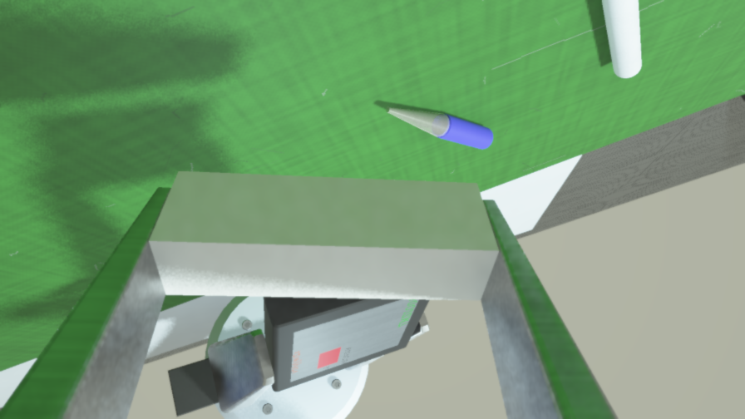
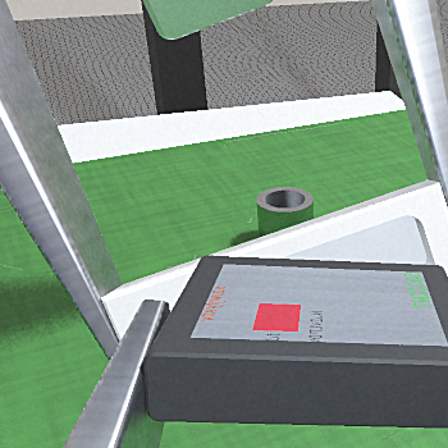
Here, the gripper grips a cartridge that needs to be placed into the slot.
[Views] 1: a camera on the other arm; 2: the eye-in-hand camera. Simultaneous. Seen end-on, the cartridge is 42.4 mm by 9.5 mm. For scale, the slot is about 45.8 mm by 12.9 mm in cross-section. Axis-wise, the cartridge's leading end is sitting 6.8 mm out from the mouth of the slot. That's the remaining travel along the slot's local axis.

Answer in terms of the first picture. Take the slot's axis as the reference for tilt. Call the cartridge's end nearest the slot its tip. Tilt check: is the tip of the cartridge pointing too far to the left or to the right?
right

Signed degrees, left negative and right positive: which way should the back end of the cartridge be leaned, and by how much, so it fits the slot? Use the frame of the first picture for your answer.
+4°

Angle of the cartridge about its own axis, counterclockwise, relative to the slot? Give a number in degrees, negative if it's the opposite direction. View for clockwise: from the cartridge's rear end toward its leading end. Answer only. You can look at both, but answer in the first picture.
-21

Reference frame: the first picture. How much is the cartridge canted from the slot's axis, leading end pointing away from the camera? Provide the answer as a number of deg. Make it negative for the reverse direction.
-8

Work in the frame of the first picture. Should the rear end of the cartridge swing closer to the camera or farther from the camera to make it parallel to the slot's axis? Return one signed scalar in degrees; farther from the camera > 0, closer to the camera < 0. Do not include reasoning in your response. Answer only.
-8

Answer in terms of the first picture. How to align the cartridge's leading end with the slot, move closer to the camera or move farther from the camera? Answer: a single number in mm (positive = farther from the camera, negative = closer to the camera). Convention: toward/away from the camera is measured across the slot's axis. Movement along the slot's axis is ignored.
0.0

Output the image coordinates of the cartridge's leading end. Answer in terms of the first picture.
(356,284)

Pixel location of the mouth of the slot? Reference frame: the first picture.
(348,264)

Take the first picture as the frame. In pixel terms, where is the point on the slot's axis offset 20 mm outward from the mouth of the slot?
(344,317)

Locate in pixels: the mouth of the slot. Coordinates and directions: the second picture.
(311,284)

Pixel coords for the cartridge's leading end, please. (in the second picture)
(323,285)

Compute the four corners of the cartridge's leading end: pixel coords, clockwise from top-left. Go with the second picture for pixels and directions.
(202,256), (443,266), (438,313), (203,304)

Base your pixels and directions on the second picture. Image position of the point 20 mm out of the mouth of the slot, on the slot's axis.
(309,305)

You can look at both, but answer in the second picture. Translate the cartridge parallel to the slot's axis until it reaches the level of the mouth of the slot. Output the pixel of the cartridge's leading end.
(323,279)

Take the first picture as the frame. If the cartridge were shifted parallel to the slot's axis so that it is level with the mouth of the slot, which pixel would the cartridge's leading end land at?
(358,265)

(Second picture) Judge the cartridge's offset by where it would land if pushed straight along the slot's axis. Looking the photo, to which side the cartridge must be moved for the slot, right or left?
Left
